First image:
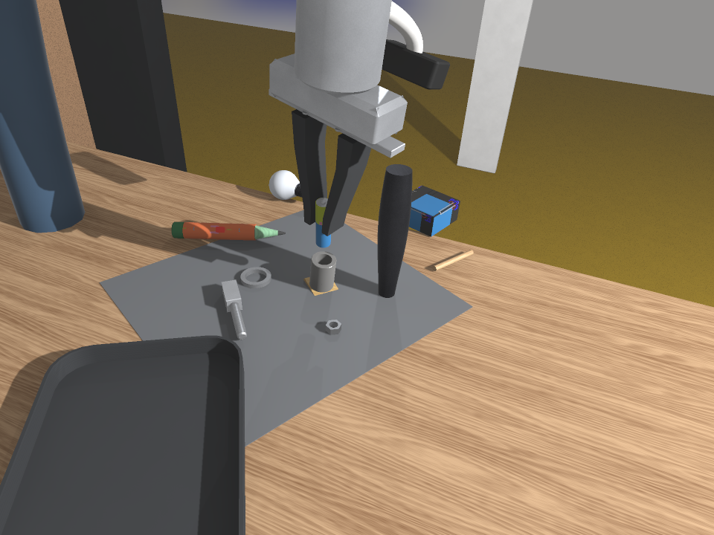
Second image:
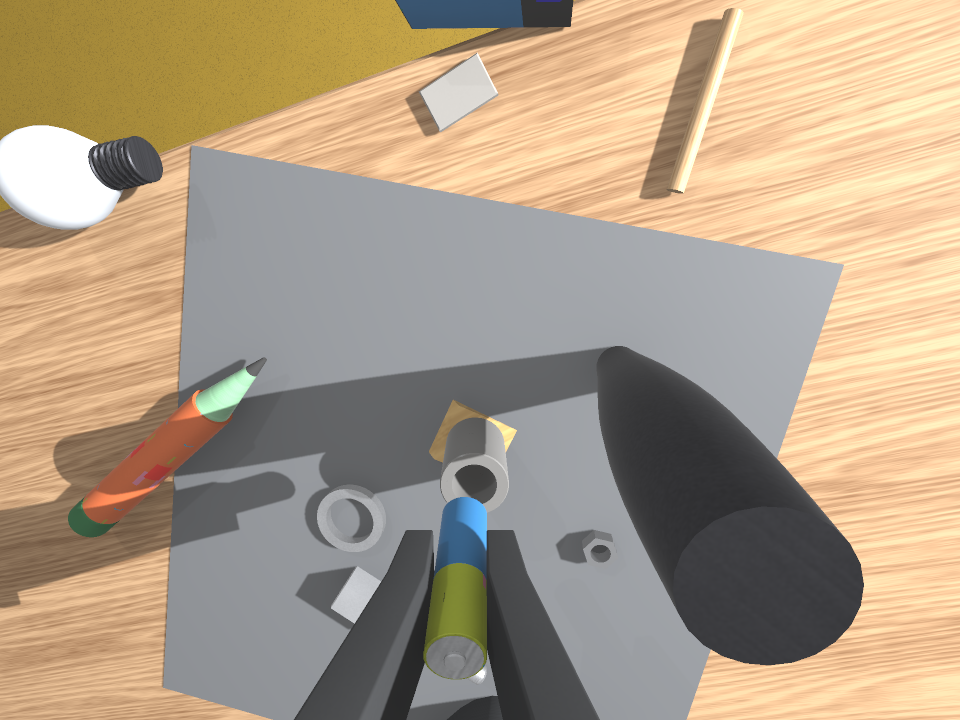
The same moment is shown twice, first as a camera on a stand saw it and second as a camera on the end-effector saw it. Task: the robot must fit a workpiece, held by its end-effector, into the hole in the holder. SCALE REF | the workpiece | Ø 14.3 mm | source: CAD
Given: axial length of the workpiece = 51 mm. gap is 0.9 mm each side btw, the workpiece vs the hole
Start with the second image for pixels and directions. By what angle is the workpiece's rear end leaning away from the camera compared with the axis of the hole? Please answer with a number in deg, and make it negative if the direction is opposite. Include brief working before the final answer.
If it were straight, the workpiece would be seen about 32° from end-on
It's seen about 38° from end-on
Its rear end leans 38 - 32 = 6° farther from the camera, so its tip points closer to the camera
Final answer: 6
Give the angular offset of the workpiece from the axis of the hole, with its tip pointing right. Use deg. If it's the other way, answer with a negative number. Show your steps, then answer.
Tip at (464, 515)
50 mm back along its center line: (455, 658)
If it were straight, that would be at (457, 642)
The difference has a component of 2.4 px left
At about 4.51 px/mm, that's 2.4 / 4.51 = 0.5 mm
Its rear end leans asin(0.5 / 50) = 1° that way, so its tip points right
Final answer: 1
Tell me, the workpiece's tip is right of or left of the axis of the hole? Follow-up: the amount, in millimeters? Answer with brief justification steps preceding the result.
Tip at (464, 515), hole at (474, 485)
Gap along the axis ≈ 19.4 mm
Pushed straight in, it lands at (466, 484)
Its miss has a component of 8.1 px left
Scale that way ≈ 2.81 px/mm
Offset = 8.1 / 2.81 = 2.9 mm
Final answer: left, 2.9 mm
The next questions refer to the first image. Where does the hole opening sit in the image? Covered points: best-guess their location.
(323, 259)
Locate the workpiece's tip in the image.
(323, 242)
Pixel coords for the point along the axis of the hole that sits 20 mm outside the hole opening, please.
(325, 243)
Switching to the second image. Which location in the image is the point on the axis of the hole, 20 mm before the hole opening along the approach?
(473, 516)
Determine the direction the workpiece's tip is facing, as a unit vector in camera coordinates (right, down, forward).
[0.01, -0.34, 0.94]
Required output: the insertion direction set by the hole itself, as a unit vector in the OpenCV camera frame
[0.00, -0.26, 0.97]
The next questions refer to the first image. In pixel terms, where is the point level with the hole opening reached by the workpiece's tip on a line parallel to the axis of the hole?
(321, 257)
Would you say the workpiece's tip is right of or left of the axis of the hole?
left
